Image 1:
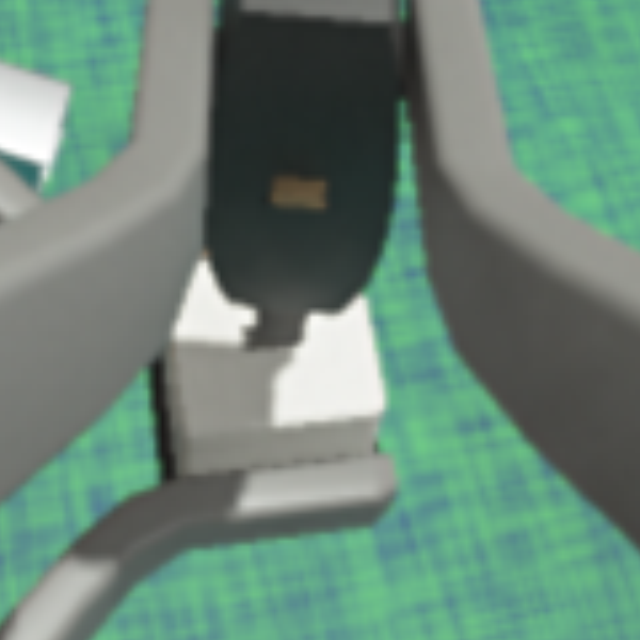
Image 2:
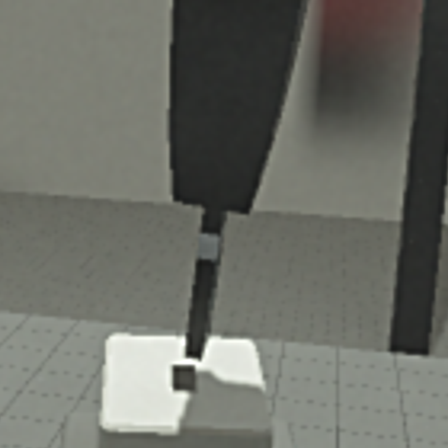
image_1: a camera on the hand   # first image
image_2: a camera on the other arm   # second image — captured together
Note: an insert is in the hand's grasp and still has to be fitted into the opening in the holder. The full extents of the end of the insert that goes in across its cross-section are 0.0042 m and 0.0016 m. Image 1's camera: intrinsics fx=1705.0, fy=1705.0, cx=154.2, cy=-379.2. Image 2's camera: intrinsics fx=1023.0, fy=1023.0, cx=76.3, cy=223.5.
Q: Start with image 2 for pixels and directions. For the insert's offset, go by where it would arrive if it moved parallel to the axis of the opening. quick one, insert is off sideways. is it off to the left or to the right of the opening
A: to the right
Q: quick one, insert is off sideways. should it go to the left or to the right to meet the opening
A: to the left
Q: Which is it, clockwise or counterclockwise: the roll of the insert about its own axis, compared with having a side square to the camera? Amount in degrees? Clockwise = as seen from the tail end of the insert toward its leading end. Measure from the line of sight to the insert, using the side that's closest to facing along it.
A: Can't tell exactly from this view: somewhere between 21° clockwise and 10° counterclockwise. I'd look again from closer, or from another side.
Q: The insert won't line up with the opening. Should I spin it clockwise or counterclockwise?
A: Spin it 13° counterclockwise.
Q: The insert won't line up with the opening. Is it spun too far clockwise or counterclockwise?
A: It's spun 13° too far clockwise.
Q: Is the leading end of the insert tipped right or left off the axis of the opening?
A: left
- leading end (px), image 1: (279, 333)
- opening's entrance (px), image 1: (270, 335)
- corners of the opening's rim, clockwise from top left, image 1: (240, 325), (297, 318), (301, 345), (243, 352)
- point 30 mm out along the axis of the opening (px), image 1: (289, 166)
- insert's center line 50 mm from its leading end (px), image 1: (308, 59)
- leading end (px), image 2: (196, 348)
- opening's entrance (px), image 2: (183, 378)
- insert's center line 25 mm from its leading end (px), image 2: (235, 67)
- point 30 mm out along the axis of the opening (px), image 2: (201, 36)
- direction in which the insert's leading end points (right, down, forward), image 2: [-0.08, 0.92, 0.38]
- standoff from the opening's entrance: 3 mm
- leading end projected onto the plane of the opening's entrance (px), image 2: (194, 376)
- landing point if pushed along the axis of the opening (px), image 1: (277, 346)
